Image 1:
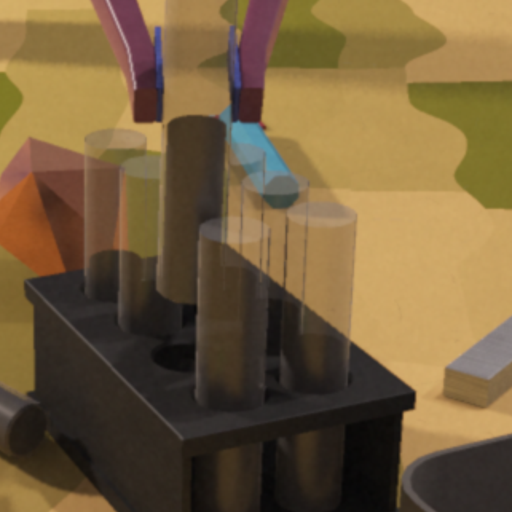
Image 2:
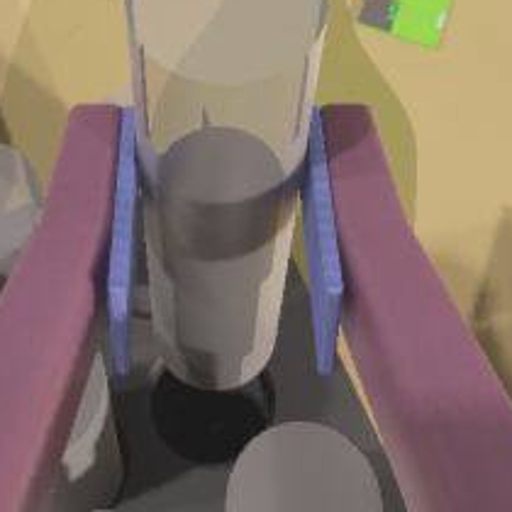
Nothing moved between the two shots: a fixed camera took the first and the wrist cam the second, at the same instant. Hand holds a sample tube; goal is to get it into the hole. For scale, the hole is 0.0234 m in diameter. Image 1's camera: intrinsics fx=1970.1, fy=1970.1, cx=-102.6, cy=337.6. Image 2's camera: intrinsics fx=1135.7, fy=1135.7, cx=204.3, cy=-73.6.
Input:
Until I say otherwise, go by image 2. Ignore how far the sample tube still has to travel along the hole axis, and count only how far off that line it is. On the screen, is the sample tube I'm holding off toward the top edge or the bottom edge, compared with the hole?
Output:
top
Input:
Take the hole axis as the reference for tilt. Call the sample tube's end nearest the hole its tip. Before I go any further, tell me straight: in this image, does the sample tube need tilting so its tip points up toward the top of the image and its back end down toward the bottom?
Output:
Yes
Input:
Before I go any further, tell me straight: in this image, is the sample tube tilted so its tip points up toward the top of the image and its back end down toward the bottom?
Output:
No
